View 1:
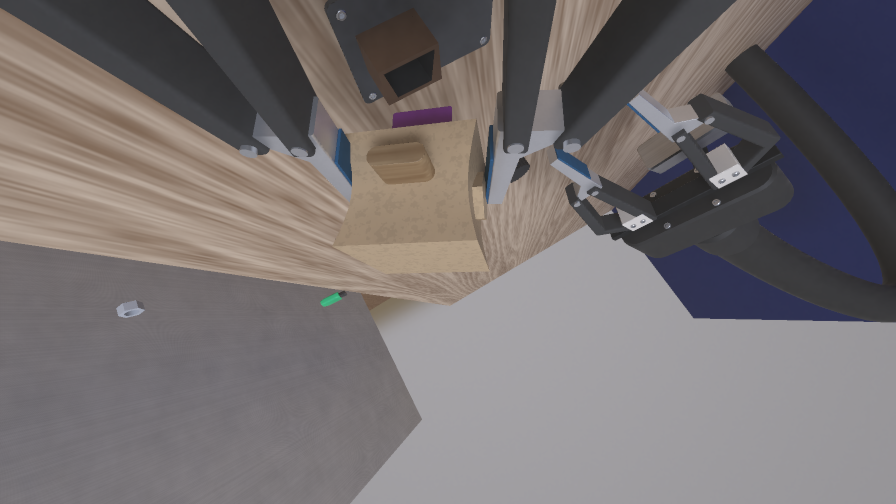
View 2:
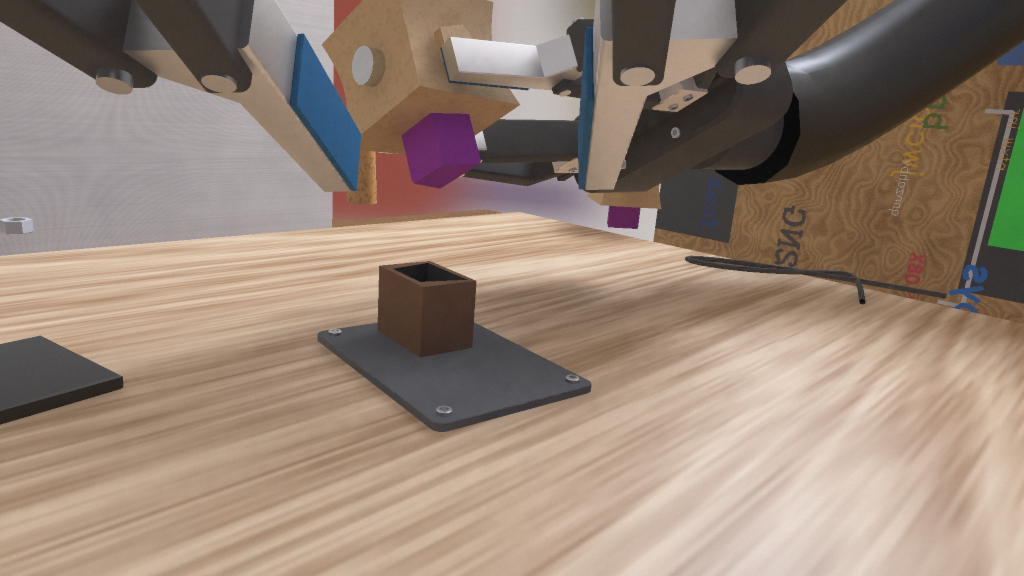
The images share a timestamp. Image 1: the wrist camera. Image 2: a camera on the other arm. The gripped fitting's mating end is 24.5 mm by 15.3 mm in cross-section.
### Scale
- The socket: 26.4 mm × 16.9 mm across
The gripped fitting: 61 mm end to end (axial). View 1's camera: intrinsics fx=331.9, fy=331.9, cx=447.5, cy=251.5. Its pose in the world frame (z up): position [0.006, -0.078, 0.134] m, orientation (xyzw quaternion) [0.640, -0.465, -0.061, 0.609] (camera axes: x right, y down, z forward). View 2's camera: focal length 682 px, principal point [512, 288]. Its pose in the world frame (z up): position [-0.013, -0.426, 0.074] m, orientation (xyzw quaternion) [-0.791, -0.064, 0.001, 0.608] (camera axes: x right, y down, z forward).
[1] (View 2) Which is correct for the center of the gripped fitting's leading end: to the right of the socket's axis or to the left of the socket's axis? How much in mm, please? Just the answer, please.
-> Right, 4.5 mm

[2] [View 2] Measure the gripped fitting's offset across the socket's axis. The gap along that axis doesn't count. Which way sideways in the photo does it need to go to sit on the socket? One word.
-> left
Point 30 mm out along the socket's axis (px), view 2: [430, 187]
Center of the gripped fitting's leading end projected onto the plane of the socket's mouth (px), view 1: [392, 66]
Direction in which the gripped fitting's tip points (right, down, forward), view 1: [0.02, -0.97, 0.26]
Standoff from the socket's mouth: 33.1 mm

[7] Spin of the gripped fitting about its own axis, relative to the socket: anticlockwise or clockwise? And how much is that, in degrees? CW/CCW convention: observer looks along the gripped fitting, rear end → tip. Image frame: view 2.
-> Anticlockwise, 8 degrees
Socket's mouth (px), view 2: [426, 272]
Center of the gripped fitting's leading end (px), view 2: [444, 175]
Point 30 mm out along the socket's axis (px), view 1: [442, 122]
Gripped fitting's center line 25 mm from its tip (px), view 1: [424, 174]
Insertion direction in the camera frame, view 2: [-0.08, 0.96, 0.26]
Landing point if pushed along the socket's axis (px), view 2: [439, 265]

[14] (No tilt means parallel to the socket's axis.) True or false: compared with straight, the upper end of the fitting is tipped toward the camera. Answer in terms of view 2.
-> False

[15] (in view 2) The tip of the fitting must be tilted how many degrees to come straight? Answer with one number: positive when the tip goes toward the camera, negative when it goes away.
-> -26°
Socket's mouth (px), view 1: [412, 76]

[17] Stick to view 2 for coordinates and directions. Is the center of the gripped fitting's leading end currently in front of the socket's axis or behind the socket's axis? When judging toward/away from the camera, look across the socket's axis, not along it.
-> Behind

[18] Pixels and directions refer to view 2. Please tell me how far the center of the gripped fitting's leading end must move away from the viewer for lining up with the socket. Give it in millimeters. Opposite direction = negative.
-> -12.7

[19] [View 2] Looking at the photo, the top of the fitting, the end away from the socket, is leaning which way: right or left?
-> left

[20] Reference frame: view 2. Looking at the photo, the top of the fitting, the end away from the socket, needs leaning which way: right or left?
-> right
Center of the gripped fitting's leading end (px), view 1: [427, 120]

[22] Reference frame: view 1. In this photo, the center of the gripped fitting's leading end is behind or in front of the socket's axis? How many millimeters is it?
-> In front, 12.3 mm
